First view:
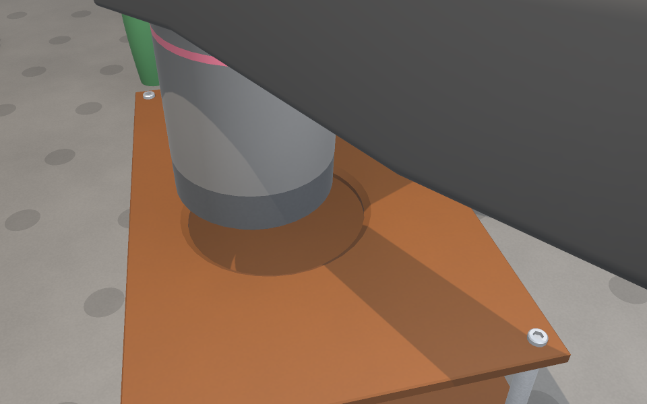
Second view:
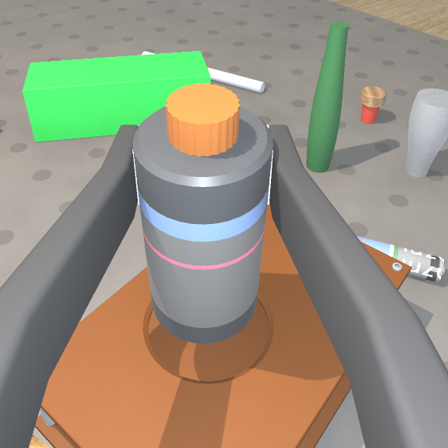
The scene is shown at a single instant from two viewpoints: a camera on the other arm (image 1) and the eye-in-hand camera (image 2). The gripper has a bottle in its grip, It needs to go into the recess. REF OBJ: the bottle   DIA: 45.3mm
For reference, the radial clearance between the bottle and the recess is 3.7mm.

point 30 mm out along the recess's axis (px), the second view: (208, 274)
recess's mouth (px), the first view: (276, 208)
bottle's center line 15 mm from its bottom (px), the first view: (253, 139)
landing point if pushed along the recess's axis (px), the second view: (204, 309)
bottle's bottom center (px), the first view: (255, 181)

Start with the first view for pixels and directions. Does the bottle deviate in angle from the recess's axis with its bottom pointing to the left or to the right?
left

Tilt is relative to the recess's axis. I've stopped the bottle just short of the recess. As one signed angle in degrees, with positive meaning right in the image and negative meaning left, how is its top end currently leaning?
3°

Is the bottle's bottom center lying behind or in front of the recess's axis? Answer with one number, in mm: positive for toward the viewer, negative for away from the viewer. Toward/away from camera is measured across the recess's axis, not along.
-2.9
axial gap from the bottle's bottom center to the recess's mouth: 8.4 mm
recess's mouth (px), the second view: (208, 321)

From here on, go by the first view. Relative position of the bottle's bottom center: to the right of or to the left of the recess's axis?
left
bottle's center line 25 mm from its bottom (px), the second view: (204, 261)
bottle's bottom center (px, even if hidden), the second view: (204, 297)

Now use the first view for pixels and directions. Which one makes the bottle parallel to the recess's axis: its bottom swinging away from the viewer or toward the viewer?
toward

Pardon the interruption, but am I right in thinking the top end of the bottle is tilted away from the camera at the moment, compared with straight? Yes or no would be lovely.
No
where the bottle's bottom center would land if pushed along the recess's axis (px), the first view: (257, 203)
